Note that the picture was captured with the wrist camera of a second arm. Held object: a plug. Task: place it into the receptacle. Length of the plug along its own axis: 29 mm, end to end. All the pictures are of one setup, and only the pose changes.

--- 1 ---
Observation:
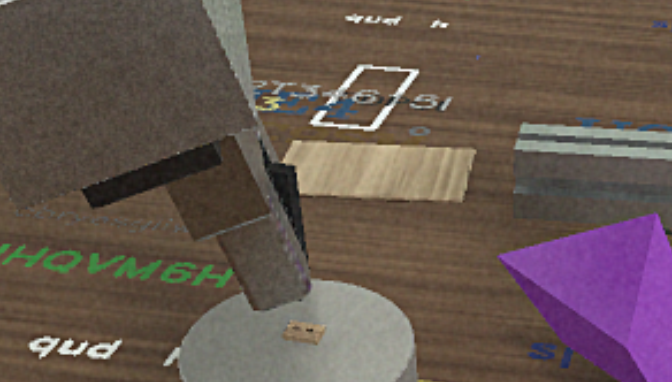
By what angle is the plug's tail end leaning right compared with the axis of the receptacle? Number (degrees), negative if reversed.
0
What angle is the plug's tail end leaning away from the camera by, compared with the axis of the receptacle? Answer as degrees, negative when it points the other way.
0

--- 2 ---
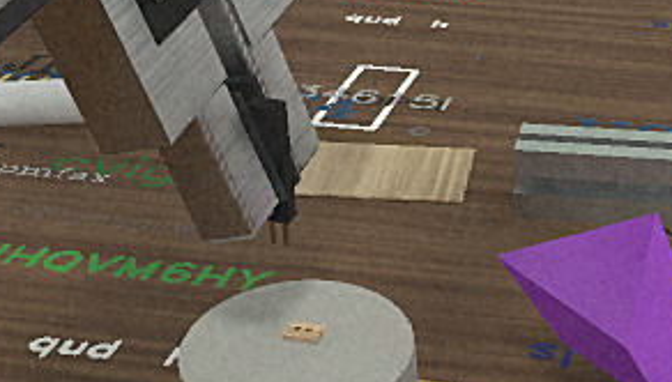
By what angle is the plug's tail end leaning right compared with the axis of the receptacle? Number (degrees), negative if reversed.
2
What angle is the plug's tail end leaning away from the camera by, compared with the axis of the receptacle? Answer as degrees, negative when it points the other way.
0

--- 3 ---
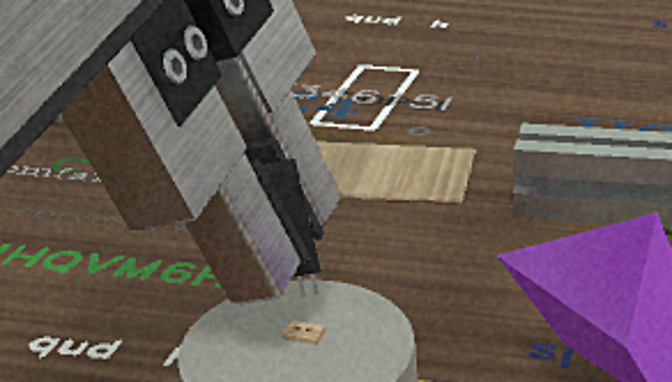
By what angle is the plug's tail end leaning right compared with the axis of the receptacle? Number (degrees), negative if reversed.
-5
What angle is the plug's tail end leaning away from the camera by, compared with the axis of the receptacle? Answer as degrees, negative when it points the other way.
-1
